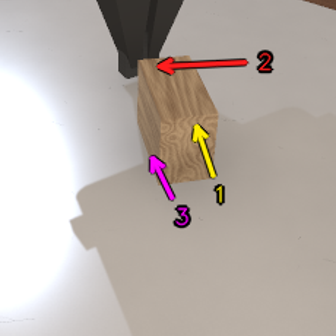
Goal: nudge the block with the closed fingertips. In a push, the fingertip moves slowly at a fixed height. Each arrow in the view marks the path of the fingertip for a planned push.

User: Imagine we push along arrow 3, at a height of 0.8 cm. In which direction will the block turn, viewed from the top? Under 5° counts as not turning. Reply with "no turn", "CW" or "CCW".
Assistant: CW
